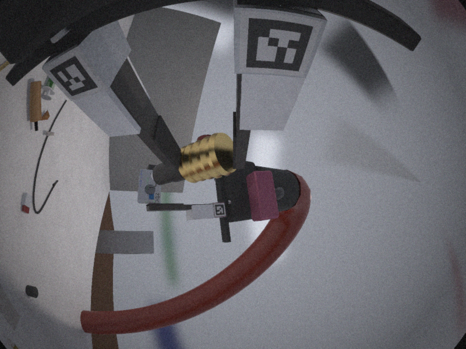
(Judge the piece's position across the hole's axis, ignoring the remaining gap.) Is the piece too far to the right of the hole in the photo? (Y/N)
Y

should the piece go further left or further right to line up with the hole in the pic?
further left

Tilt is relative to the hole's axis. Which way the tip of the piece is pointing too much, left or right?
It points too much to the left.

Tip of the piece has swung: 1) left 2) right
1

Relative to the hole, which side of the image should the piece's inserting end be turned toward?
Right

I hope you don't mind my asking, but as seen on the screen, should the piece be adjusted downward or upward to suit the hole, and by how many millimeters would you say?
Downward, 8.0 mm

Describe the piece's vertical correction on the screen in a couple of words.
Move it down
